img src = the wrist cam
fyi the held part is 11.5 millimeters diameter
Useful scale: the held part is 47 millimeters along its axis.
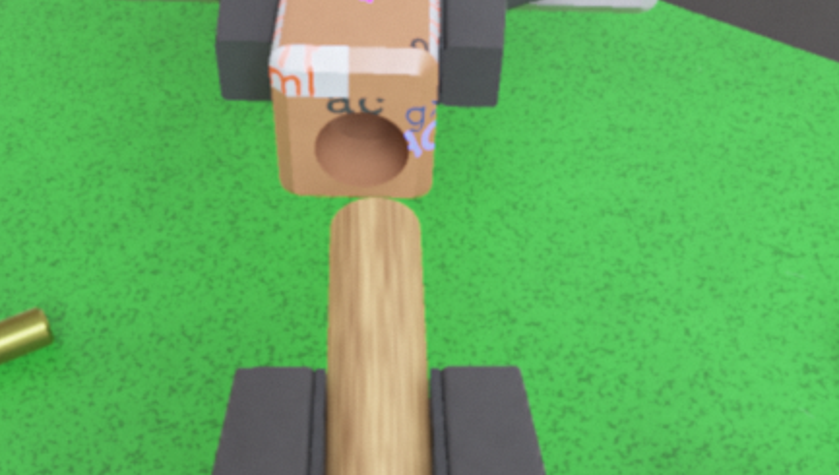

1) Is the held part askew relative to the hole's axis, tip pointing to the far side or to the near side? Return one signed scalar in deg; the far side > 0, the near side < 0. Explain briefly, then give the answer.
If it were straight, the held part would be seen about 44° from end-on
It's seen about 45° from end-on
Its back end leans 45 - 44 = 1° to the far side, so its tip points to the near side
=> -1
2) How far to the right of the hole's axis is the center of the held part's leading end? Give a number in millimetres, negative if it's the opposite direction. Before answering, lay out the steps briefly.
Tip at (375, 231), hole at (361, 150)
Gap along the axis ≈ 23.6 mm
Pushed straight in, it lands at (381, 116)
Its miss has a component of 17.3 px right
Scale that way ≈ 6.92 px/mm
Offset = 17.3 / 6.92 = 2.5 mm
=> +2.5
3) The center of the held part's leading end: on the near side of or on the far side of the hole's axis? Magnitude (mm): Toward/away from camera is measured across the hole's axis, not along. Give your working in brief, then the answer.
Tip at (375, 231), hole at (361, 150)
Gap along the axis ≈ 23.6 mm
Pushed straight in, it lands at (381, 116)
Its miss has a component of 36.0 px to the near side
Scale that way ≈ 5.55 px/mm
Offset = 36.0 / 5.55 = 6.5 mm
=> Near side, 6.5 mm
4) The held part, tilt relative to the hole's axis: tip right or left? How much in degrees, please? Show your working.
Tip at (375, 231)
30 mm back along its center line: (377, 424)
If it were straight, that would be at (364, 420)
The difference has a component of 13.8 px right
At about 9.11 px/mm, that's 13.8 / 9.11 = 1.5 mm
Its back end leans asin(1.5 / 30) = 3° that way, so its tip points left
=> Left, 3°
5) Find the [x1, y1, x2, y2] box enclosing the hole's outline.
[314, 112, 409, 186]
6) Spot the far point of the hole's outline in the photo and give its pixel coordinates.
(359, 186)
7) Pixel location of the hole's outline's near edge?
(364, 112)
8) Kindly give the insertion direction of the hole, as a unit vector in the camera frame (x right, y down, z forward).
[0.04, -0.77, 0.64]
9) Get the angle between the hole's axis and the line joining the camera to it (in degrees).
39°
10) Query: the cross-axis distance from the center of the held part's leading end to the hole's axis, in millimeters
7.0 mm
